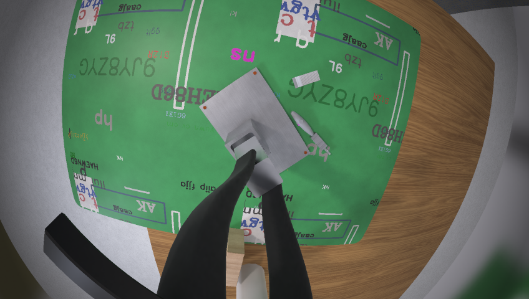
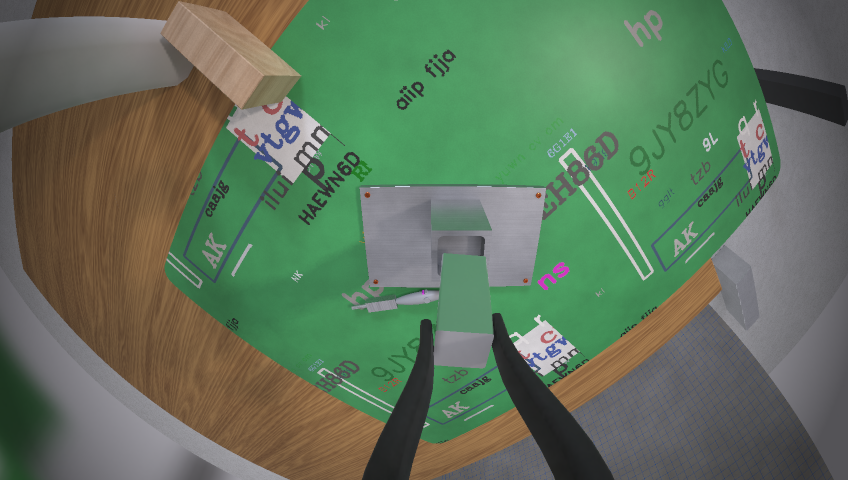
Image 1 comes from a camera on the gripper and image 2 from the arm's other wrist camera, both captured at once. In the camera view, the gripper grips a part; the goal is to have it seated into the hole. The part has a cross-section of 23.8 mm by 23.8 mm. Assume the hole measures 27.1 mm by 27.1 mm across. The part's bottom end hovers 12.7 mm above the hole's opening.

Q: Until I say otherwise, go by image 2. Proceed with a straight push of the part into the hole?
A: No. Swing the part's rear end 5 deg right and 4 deg towards the camera, pivoting on its leading end. Twist it 3 deg counterclockwise, as seen from its rear end. Shift the part 2.5 mm towards the camera. Then push it straight in.

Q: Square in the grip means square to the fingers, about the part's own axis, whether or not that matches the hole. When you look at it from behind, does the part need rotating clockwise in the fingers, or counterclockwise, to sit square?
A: counterclockwise
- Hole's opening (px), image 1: (247, 149)
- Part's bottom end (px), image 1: (250, 152)
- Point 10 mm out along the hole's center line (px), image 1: (248, 152)
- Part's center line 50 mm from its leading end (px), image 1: (260, 175)
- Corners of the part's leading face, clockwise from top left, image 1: (233, 148), (254, 135), (267, 155), (246, 167)
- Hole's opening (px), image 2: (460, 256)
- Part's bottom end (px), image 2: (462, 272)
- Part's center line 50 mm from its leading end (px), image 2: (462, 340)
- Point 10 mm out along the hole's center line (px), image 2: (462, 265)
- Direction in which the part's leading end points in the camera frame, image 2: [0.09, -0.52, 0.85]
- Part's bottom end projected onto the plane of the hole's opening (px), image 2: (460, 260)
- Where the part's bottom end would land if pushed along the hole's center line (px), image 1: (250, 148)

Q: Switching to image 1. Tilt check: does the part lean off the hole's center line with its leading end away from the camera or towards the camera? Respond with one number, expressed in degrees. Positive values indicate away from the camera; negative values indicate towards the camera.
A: -2

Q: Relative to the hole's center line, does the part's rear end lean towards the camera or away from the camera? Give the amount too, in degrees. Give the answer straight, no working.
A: Away, 2 deg

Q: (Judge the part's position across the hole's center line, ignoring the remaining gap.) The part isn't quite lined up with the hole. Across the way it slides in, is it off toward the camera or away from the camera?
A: toward

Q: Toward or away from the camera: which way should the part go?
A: Away from the camera
